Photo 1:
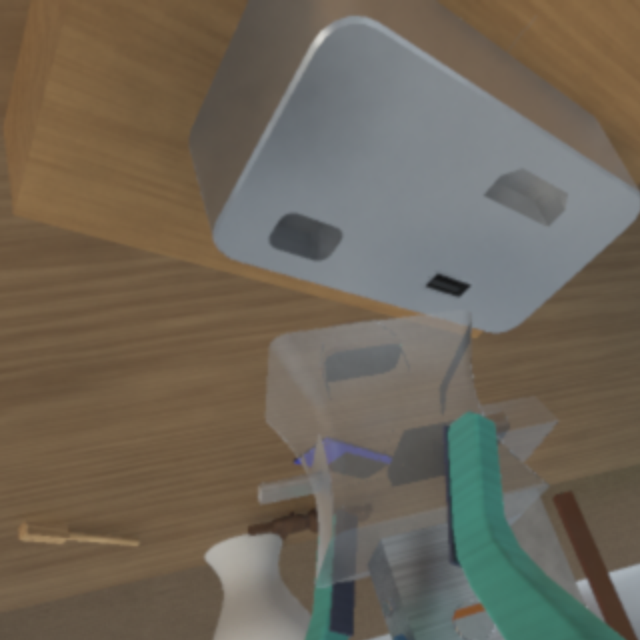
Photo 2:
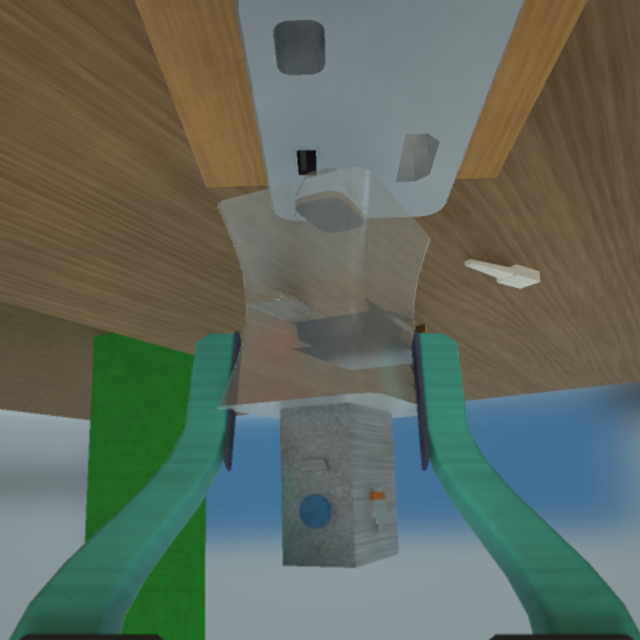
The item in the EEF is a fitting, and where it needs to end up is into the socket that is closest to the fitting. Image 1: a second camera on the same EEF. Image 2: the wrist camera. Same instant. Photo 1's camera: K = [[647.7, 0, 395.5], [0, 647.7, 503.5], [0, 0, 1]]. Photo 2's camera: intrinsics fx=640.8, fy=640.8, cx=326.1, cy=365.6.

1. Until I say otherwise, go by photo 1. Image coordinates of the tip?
(351, 333)

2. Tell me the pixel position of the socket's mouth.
(306, 238)

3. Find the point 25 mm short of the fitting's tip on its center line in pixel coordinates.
(395, 452)

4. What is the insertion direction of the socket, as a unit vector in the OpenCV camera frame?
[-0.30, -0.89, 0.35]

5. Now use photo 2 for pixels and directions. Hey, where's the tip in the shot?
(330, 182)

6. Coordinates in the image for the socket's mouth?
(300, 49)

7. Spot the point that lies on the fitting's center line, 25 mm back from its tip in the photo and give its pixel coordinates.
(335, 317)

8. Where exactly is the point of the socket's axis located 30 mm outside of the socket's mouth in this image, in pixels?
(304, 193)

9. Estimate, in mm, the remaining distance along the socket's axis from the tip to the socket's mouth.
29 mm

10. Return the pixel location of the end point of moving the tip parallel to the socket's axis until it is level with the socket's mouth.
(324, 43)

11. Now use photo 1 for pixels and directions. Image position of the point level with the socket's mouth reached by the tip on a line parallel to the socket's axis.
(312, 218)

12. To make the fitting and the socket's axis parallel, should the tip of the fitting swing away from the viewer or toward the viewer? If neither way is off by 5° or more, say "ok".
ok

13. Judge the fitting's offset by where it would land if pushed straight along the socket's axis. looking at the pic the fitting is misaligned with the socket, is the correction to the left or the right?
to the left

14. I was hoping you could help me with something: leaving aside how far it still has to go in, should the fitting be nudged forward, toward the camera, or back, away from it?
back

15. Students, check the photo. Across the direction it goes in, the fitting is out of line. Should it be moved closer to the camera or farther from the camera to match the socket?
Farther

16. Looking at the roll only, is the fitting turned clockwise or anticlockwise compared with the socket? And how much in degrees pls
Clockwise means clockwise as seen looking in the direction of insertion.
Anticlockwise, 25.8°

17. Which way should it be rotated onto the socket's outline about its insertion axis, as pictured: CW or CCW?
CW

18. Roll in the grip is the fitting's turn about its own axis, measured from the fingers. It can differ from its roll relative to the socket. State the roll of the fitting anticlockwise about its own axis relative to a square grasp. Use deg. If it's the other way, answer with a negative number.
25.9

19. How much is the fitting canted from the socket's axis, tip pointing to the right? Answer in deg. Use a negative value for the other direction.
-1.2
